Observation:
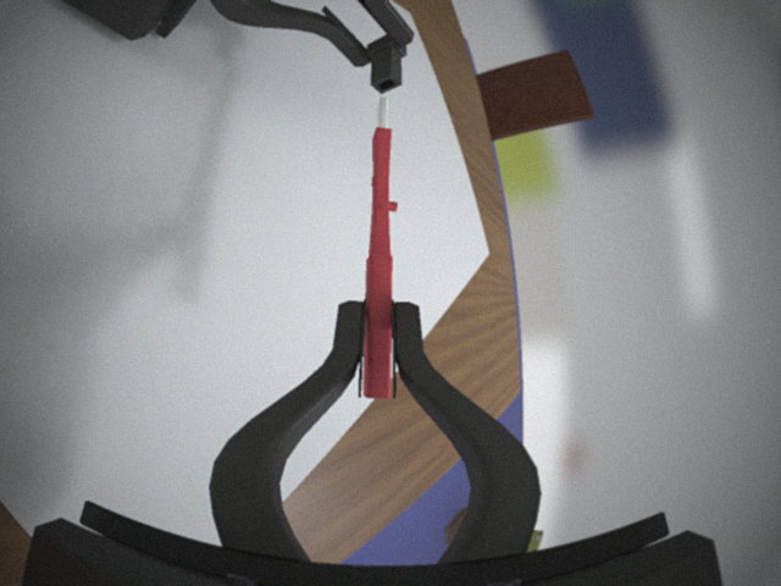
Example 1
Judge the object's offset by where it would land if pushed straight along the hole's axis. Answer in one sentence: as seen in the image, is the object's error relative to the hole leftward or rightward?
Its error is leftward.

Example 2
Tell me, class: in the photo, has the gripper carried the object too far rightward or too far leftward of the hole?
It has carried it too far leftward.

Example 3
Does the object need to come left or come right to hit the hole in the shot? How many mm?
Right, 1 mm

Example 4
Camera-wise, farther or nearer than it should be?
Farther

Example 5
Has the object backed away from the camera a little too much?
Yes

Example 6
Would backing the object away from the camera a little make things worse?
Yes

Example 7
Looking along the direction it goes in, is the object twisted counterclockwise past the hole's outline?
Yes.

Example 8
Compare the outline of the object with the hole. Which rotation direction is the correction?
Clockwise

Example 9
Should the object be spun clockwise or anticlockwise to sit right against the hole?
clockwise
